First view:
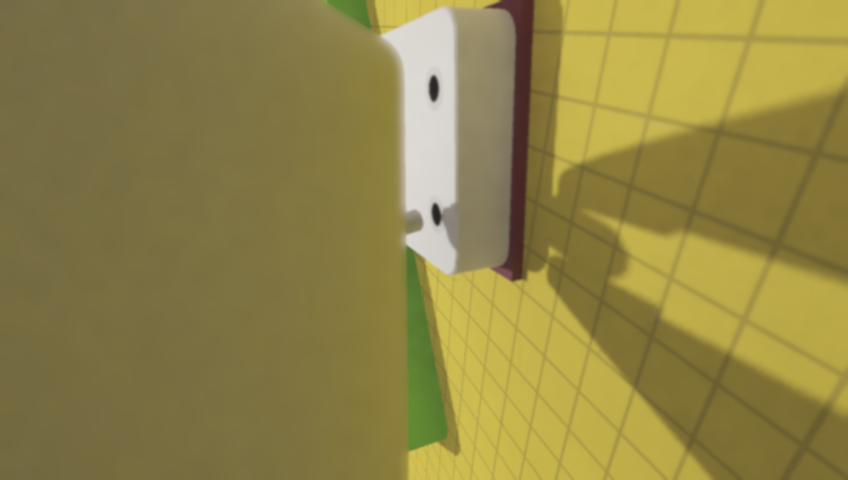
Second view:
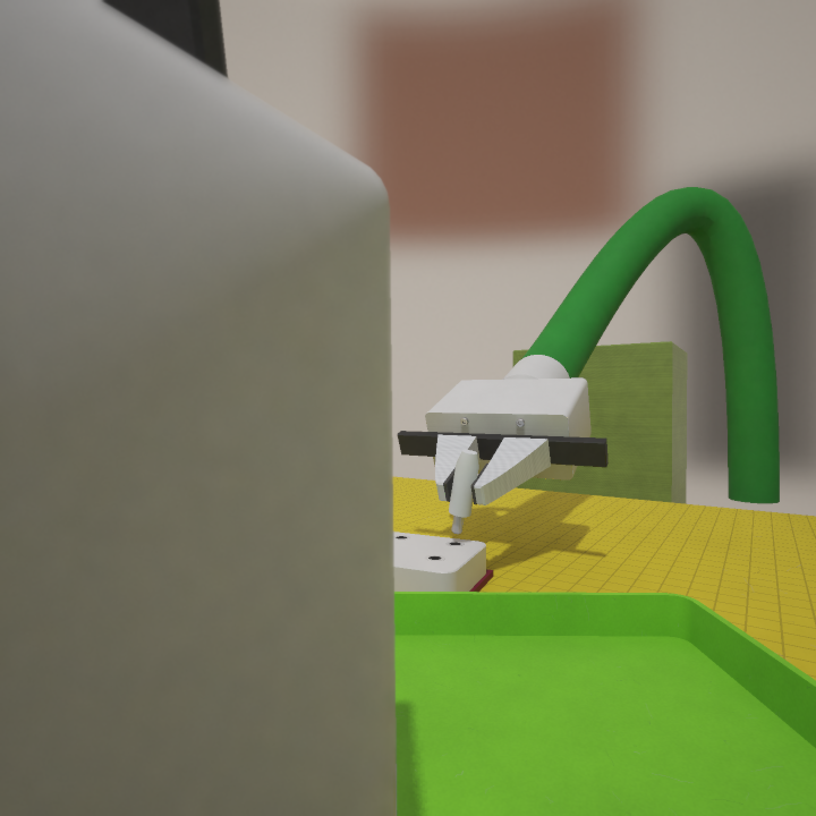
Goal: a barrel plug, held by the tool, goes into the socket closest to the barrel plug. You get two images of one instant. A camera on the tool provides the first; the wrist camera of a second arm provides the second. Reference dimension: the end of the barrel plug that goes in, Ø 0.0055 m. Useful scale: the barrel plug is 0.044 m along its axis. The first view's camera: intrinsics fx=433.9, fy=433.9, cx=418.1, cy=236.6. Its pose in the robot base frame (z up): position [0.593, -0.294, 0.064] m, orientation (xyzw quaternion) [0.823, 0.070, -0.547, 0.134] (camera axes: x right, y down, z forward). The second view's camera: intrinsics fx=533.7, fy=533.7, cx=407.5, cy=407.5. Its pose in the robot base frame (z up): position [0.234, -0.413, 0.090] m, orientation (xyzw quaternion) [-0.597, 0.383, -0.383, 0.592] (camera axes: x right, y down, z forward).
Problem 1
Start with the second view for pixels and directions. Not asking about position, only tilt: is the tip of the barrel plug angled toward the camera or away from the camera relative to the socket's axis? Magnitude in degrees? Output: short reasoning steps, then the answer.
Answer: If it were straight, the barrel plug would be seen about 77° from end-on
It's seen about 67° from end-on
Its back end leans 77 - 67 = 10° toward the camera, so its tip points away from the camera
Answer: 10° away

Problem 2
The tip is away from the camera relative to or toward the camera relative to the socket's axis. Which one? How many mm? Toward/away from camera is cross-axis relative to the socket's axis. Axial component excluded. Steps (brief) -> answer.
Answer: The second view: tip at (456, 532), socket at (455, 543)
The first view: tip at (420, 218), socket at (436, 214)
Let g be the gap along the axis, d the offset away from the second view's camera, and s the offset to the right in the second view
s ≈ 0.7 mm
In the second view it looks 5.8 mm out along the axis: 0.97 g + 0.25 d = 5.8
In the first view it looks 3.9 mm out along the axis: 0.91 g - 0.41 d - 0.02 s = 3.9
Solving: g = 5.4 mm, d = 2.4 mm
Answer: 2.4 mm away

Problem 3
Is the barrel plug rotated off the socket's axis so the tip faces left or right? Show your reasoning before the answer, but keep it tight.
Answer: Tip at (456, 532)
30 mm back along its center line: (465, 477)
If it were straight, that would be at (456, 474)
The difference has a component of 8.6 px right
At about 1.95 px/mm, that's 8.6 / 1.95 = 4.4 mm
Its back end leans asin(4.4 / 30) = 8° that way, so its tip points left
Answer: Left

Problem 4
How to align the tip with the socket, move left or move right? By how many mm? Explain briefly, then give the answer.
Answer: Tip at (456, 532), socket at (455, 543)
Gap along the axis ≈ 5.4 mm
Pushed straight in, it lands at (456, 542)
Its miss has a component of 1.4 px right
Scale that way ≈ 1.94 px/mm
Offset = 1.4 / 1.94 = 0.7 mm
Answer: 0.7 mm left

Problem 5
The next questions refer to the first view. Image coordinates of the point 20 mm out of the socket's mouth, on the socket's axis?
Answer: (361, 224)

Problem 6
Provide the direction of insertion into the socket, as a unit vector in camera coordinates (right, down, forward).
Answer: [0.92, -0.14, 0.37]

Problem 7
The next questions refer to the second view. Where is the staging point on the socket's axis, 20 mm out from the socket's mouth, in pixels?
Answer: (455, 505)

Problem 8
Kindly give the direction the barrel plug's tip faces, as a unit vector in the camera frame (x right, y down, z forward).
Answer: [-0.14, 0.97, 0.18]

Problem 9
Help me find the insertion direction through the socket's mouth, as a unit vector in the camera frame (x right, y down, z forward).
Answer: [0.00, 1.00, 0.01]

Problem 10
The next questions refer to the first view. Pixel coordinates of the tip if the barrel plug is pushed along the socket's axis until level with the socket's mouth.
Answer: (440, 216)

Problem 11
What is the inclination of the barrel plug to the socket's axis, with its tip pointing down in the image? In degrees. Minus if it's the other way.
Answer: -9
